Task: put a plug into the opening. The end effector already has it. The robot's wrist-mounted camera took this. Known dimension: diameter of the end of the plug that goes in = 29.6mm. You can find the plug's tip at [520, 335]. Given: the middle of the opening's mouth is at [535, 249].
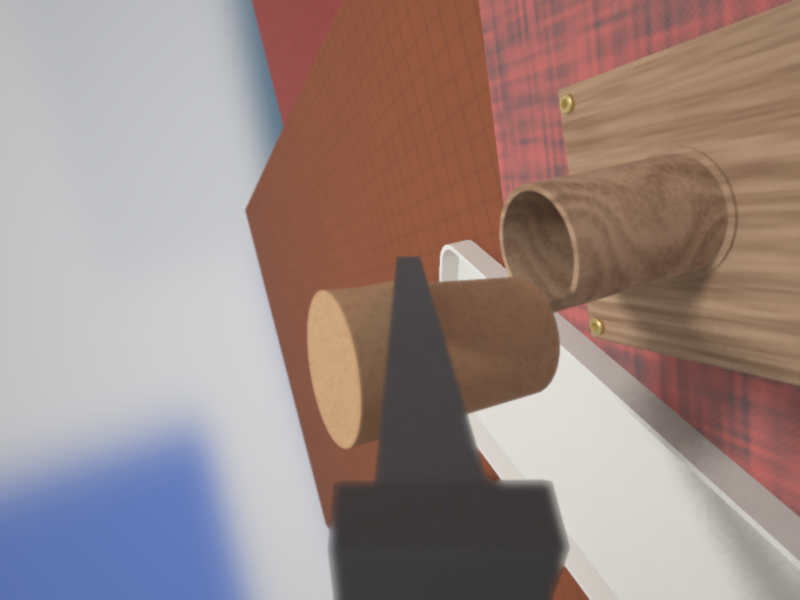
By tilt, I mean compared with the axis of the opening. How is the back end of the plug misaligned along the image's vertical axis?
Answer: Tilted up

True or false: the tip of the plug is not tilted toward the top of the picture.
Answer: True

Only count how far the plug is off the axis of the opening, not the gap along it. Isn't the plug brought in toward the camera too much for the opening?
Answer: Yes

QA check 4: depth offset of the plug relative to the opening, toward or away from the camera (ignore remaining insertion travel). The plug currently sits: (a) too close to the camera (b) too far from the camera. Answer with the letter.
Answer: a

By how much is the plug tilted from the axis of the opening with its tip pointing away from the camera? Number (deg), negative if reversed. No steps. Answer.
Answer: 6

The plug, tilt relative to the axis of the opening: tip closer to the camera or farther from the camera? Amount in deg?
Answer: 6 degrees farther

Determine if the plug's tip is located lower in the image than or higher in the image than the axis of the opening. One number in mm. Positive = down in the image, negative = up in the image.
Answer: 19

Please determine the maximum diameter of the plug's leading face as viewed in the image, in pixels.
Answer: 119

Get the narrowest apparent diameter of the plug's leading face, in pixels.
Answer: 70

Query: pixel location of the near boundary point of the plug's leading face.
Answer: [558, 329]

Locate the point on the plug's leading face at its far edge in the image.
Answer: [488, 340]

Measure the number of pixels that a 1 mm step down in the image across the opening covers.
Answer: 4.0

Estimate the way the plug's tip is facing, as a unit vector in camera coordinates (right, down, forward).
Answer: [0.90, -0.12, 0.42]

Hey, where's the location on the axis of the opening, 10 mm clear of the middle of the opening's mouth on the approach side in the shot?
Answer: [501, 258]

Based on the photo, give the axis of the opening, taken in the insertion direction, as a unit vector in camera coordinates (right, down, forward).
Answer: [0.91, -0.24, 0.34]

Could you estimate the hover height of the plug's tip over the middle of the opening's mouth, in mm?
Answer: 15

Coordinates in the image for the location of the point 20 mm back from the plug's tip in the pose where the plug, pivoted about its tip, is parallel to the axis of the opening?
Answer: [443, 359]

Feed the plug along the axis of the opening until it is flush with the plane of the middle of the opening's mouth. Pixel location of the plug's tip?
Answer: [573, 318]
